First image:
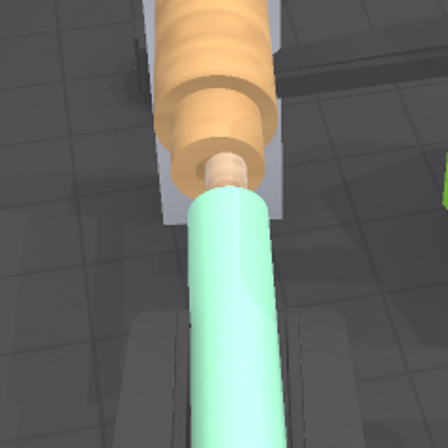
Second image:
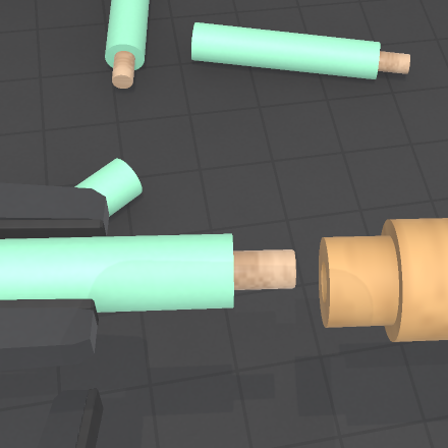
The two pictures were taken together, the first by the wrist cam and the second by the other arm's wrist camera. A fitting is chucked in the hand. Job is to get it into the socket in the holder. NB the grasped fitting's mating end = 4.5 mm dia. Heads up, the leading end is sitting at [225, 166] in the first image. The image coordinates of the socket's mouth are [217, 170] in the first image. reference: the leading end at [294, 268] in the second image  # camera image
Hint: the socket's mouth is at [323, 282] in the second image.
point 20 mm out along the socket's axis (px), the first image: [223, 311]
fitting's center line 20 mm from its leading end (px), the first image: [232, 313]
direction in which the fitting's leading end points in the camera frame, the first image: [-0.04, -0.62, 0.79]
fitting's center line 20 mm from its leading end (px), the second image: [118, 273]
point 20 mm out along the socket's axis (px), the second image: [156, 287]
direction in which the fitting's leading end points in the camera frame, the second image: [0.99, -0.01, 0.13]
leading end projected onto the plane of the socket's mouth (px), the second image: [328, 267]
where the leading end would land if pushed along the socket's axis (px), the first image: [224, 141]
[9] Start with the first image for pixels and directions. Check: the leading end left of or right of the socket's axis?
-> right
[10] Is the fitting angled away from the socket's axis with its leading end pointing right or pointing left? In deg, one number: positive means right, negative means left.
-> 0
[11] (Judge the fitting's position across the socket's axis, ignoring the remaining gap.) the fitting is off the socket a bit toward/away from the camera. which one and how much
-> toward, 4.7 mm
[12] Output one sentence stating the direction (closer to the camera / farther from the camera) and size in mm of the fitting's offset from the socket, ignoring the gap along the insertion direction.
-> The fitting is 4.7 mm closer to the camera.
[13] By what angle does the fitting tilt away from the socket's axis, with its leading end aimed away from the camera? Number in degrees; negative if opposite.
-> 0
